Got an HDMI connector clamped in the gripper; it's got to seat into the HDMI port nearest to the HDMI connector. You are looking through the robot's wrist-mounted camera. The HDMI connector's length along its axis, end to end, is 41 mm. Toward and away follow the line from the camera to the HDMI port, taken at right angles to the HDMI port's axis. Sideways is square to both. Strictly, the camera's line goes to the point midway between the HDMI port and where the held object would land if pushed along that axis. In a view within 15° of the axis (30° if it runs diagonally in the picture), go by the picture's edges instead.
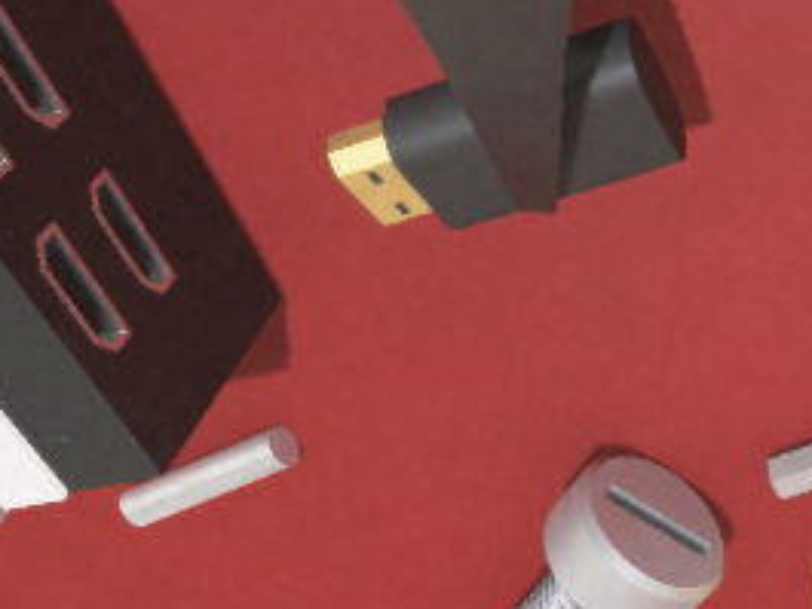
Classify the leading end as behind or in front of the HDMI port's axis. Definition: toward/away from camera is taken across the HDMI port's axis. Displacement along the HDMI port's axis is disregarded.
In front

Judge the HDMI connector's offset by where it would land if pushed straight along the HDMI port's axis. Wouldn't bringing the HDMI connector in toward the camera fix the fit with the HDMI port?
No

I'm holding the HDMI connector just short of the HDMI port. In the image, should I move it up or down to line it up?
up

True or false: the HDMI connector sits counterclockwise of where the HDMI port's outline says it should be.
True.

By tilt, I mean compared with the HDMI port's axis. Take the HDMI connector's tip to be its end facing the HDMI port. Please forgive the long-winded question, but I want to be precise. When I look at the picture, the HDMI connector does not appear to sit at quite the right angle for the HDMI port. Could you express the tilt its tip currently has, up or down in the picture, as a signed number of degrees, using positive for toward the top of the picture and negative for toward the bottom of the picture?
-3°

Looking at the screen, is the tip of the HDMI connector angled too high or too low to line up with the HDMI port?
Too low

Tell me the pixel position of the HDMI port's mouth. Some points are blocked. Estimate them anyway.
(130, 237)

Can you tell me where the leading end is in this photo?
(360, 188)

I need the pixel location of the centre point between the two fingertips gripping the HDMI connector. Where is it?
(541, 160)

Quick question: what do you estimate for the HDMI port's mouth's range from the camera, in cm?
19.4 cm

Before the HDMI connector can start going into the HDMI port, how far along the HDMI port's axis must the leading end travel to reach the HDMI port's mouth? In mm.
38.1 mm

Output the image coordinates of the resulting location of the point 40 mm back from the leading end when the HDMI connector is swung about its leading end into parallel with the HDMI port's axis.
(657, 114)

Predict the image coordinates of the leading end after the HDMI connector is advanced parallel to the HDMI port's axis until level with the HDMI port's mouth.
(116, 248)
